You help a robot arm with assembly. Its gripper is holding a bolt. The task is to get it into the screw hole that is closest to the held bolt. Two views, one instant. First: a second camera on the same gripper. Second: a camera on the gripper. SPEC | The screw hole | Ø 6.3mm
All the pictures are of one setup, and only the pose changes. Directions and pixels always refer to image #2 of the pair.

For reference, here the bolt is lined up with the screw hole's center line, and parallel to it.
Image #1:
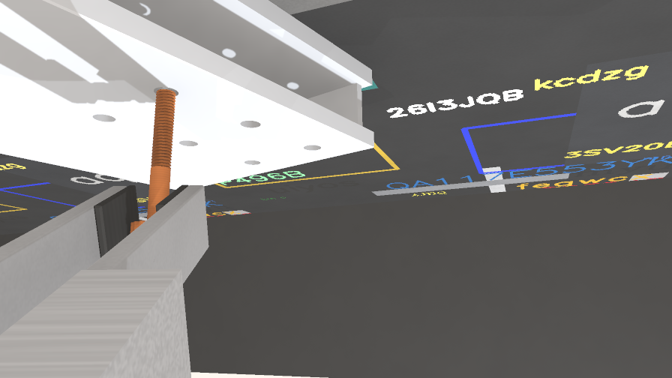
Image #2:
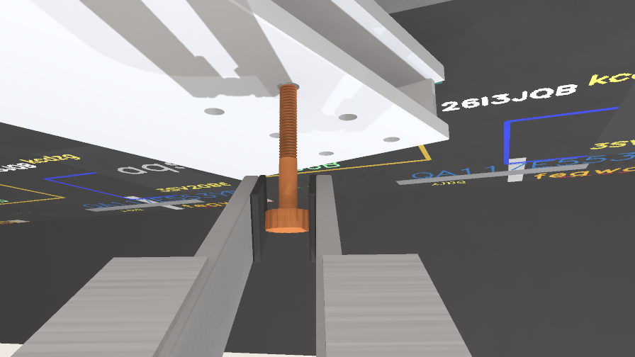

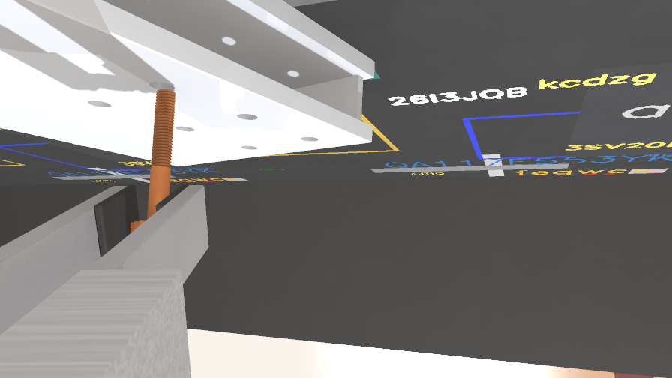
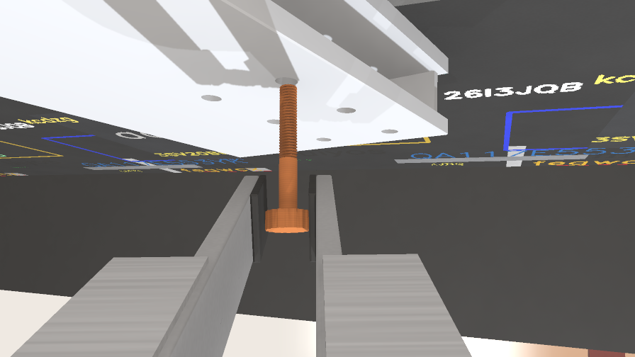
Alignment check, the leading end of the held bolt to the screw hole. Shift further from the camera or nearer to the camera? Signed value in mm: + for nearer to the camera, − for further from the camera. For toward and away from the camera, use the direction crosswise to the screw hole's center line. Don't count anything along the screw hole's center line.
2.2

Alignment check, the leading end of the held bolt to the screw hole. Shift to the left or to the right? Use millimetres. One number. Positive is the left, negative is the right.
0.6
